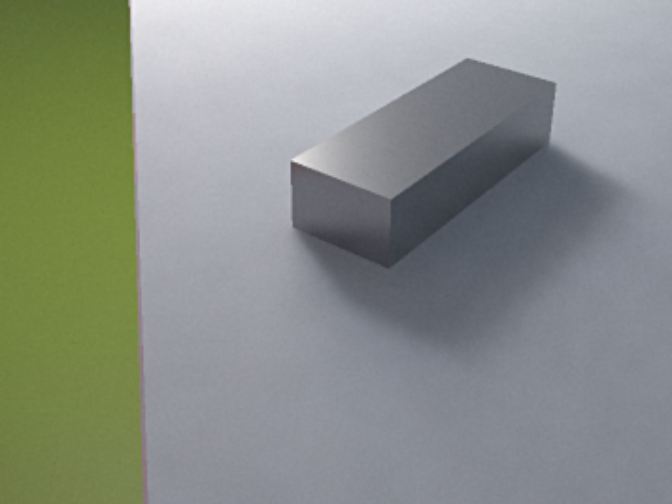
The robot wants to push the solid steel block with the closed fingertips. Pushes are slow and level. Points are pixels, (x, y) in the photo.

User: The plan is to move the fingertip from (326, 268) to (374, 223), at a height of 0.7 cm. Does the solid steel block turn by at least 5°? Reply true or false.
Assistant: false
